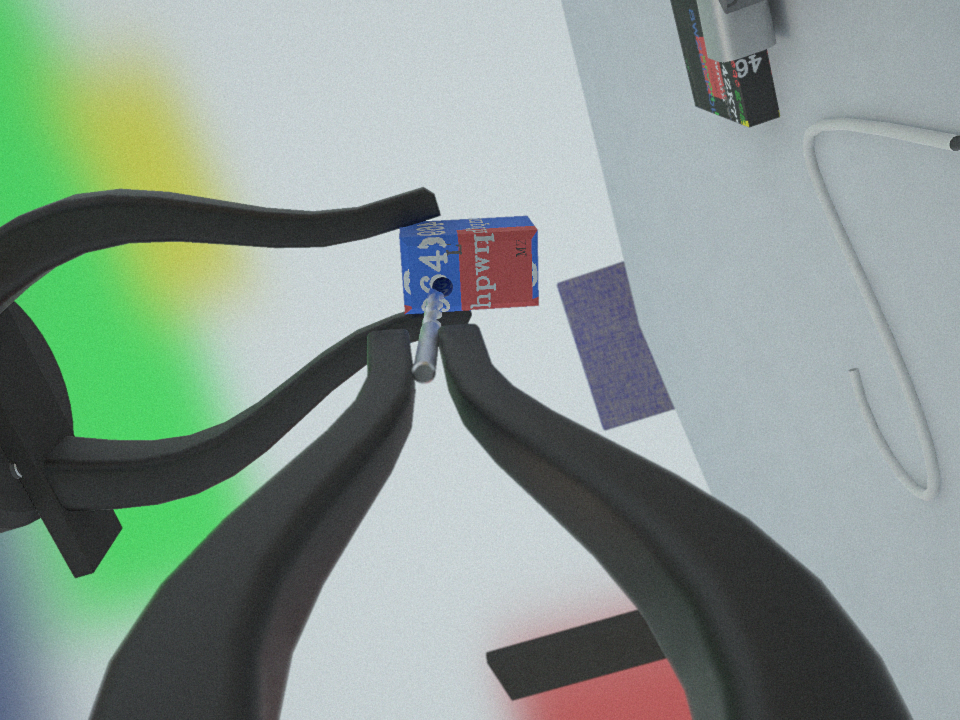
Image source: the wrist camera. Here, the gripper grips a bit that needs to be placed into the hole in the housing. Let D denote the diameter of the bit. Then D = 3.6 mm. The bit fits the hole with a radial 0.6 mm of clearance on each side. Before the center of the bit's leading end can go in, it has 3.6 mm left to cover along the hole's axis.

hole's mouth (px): (442, 287)
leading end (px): (436, 294)
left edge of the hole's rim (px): (432, 288)
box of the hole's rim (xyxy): [432, 277, 453, 297]
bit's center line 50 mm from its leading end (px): (426, 355)
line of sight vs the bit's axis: 11 degrees
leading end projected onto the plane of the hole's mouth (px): (435, 289)
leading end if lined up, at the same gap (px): (443, 291)
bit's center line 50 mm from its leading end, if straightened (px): (447, 378)

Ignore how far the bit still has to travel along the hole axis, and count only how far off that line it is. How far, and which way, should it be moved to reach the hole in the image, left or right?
1.6 mm right

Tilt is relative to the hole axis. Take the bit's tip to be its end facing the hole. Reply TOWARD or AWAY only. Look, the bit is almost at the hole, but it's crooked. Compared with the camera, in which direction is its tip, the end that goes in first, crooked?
AWAY

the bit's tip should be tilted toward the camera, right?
yes

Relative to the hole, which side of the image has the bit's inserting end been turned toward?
Right

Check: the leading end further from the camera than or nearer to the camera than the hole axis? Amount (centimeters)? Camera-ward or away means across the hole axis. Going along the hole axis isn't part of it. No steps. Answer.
further, 0.04 cm
